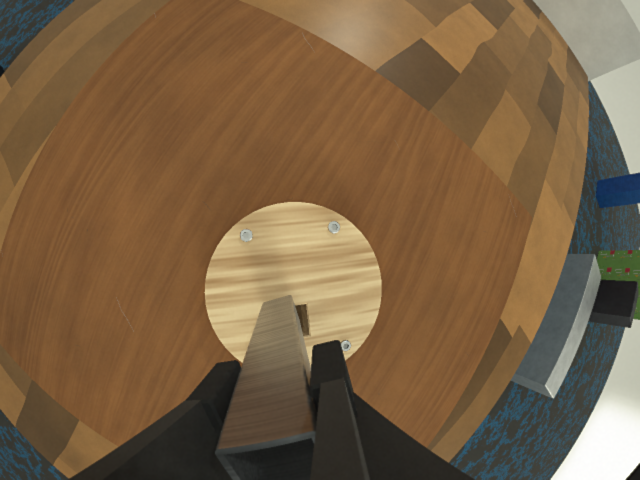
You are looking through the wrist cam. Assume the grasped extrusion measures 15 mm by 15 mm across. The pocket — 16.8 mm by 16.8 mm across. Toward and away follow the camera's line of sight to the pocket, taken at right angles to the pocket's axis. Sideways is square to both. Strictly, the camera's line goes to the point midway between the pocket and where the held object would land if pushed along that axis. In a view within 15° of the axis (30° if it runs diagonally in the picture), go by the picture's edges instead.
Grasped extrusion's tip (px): [281, 312]
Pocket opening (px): [291, 322]
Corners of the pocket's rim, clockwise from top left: [273, 308], [306, 304], [309, 335], [277, 340]
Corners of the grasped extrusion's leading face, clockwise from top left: [261, 302], [291, 294], [300, 322], [271, 331]
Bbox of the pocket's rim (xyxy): [273, 304, 309, 340]
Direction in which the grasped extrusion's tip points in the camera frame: [-0.13, 0.02, 0.99]
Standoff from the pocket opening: 4.1 mm
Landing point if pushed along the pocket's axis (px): [280, 311]

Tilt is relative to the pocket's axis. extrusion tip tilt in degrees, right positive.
6

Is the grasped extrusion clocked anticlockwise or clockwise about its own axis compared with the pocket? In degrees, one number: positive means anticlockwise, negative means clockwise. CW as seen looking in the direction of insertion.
10

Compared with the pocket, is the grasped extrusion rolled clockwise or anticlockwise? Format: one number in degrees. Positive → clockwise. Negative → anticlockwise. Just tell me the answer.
-10

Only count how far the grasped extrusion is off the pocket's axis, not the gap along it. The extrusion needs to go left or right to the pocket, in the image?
Right

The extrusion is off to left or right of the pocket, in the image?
Left

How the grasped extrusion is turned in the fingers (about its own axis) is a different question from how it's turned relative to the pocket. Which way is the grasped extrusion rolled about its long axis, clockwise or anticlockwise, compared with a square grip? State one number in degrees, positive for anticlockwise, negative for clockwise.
1

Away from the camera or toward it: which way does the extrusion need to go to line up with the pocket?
away

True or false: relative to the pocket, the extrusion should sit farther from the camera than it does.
True
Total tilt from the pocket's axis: 6°
